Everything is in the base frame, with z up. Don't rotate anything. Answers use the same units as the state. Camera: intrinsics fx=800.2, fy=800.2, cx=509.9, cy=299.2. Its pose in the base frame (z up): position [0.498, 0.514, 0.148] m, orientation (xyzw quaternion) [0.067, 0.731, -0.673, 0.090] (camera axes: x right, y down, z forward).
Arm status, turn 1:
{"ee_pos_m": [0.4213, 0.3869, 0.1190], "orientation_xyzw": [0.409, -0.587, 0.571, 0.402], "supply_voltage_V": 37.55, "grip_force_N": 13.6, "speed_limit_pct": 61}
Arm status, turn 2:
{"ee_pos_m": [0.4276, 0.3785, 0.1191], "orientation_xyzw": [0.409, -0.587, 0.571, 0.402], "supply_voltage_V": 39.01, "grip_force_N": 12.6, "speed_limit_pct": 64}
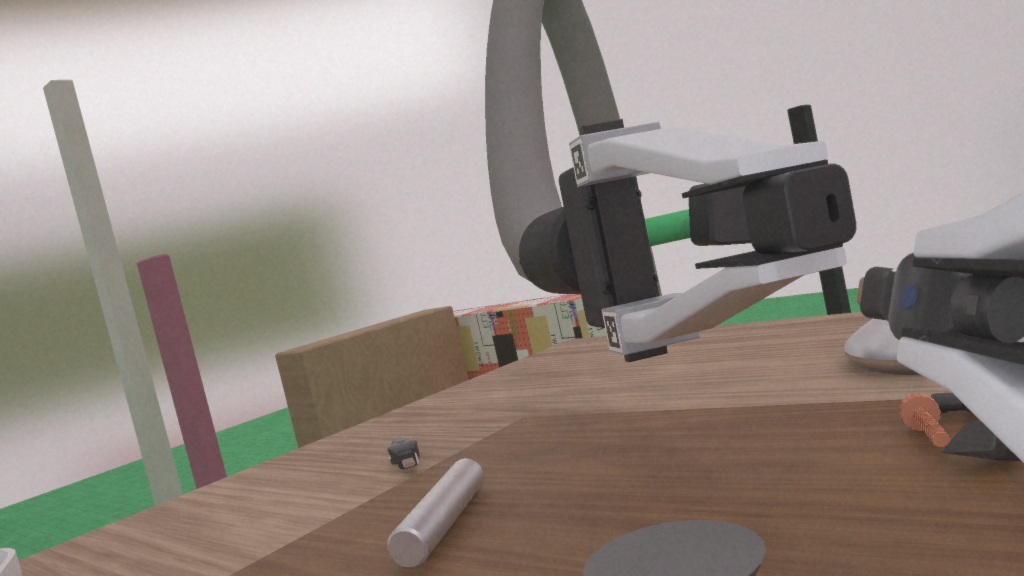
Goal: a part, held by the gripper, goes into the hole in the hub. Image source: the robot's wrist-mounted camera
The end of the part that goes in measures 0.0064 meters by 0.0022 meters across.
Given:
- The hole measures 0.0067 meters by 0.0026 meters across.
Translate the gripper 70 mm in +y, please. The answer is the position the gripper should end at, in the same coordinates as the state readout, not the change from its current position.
[0.4276, 0.4485, 0.1191]

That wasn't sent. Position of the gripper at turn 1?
[0.4213, 0.3869, 0.1190]

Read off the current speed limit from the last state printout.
64%
